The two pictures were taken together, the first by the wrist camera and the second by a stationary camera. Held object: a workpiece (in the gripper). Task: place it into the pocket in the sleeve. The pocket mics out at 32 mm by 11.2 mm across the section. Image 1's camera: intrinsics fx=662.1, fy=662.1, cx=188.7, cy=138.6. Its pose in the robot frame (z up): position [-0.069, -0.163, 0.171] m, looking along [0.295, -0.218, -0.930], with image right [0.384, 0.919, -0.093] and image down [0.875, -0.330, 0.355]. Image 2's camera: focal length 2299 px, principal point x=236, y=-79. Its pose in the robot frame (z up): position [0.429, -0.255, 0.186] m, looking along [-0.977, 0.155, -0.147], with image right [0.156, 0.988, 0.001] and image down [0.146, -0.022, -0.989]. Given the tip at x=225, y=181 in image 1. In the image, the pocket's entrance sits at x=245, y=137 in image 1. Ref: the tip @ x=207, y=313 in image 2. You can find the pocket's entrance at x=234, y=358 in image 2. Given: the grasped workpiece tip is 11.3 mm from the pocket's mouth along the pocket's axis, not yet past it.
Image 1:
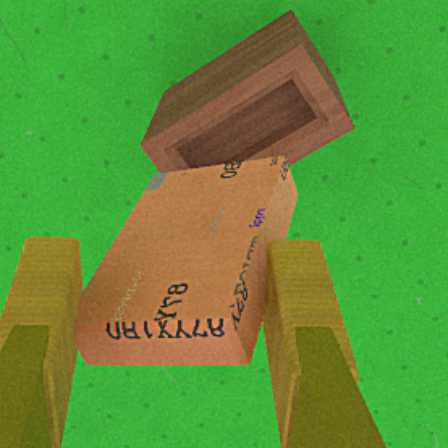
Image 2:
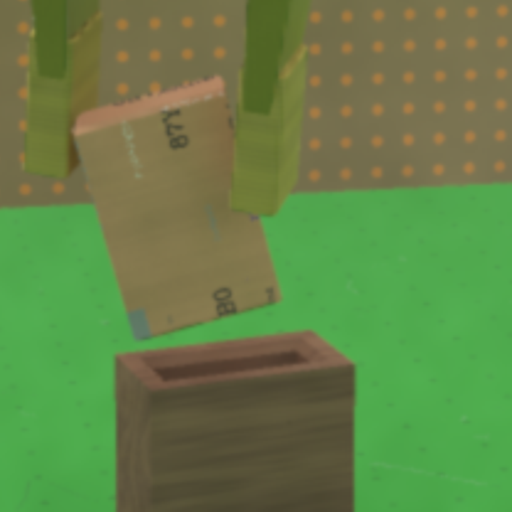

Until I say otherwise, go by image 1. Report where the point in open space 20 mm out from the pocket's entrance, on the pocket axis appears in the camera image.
x=243, y=171
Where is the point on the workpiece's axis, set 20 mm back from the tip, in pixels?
x=199, y=239
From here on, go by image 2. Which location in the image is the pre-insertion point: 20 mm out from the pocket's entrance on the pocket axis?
x=234, y=264
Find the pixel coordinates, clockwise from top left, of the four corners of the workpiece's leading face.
x=138, y=324, x=274, y=286, x=278, y=302, x=140, y=341
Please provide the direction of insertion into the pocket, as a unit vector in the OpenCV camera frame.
[0.00, 0.99, 0.15]
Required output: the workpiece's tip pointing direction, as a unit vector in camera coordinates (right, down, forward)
[0.25, 0.93, 0.28]
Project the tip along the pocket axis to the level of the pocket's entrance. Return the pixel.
x=207, y=367
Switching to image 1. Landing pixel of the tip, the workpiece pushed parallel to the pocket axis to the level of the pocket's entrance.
x=227, y=161
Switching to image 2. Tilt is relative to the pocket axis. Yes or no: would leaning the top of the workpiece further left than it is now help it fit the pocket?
no
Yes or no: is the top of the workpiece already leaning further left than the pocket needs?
yes
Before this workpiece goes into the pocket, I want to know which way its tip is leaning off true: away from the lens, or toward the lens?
Away from the lens
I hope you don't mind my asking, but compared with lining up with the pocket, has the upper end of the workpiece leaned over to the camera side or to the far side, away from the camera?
Camera side
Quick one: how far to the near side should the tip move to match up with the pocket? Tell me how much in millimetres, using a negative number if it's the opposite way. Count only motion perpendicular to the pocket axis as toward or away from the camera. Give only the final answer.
-5.1
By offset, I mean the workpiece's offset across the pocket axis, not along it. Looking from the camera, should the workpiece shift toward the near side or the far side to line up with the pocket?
Far side
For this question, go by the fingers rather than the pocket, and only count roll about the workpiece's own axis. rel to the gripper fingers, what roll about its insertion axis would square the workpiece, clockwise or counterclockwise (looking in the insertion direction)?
clockwise
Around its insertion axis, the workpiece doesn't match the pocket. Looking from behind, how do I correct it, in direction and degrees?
Counter-clockwise by 16°
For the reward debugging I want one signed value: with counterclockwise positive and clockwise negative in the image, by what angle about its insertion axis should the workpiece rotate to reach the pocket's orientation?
16°
